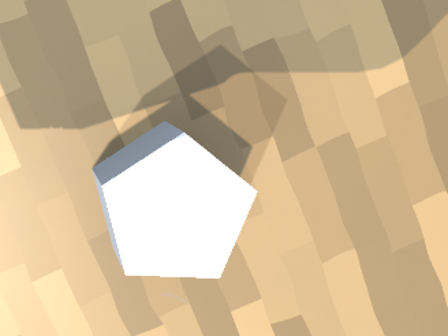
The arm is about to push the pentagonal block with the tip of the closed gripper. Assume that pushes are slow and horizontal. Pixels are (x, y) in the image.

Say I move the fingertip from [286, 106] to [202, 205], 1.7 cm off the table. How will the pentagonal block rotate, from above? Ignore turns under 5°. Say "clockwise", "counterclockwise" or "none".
clockwise
